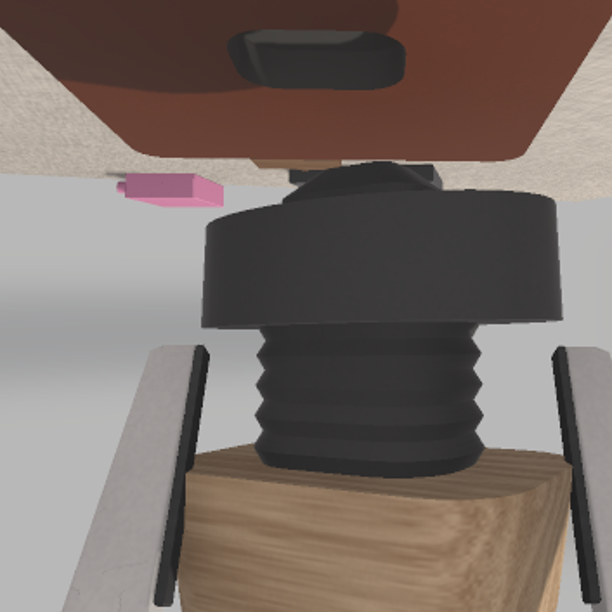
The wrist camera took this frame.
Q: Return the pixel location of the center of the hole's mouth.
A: (319, 62)
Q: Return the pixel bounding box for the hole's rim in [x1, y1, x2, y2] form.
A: [226, 29, 405, 90]
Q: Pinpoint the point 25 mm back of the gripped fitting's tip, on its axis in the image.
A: (367, 336)
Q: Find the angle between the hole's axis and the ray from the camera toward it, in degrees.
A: 64
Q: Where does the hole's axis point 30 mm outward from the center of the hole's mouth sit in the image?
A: (312, 246)
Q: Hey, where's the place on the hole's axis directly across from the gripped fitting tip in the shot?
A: (315, 170)
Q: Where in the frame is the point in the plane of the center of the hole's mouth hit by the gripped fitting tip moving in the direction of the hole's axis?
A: (368, 64)
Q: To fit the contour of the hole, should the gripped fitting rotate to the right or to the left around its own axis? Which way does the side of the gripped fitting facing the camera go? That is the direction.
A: Right
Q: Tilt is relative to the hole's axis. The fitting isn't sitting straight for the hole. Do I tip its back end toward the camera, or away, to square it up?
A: Toward
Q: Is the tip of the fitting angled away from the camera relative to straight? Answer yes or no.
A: no
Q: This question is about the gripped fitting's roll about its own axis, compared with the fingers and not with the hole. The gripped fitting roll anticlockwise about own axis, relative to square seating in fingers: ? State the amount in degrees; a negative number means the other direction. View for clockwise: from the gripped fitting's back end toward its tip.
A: 31
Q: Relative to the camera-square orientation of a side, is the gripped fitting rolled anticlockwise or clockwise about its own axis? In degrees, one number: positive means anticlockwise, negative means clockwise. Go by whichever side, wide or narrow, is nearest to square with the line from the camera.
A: 32
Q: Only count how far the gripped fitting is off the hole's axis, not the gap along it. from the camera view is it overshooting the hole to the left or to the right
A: to the right
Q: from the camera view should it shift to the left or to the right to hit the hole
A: to the left
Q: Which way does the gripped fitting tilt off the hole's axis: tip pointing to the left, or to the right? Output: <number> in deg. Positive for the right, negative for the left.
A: -1
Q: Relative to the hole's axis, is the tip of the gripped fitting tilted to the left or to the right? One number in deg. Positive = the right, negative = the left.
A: -1
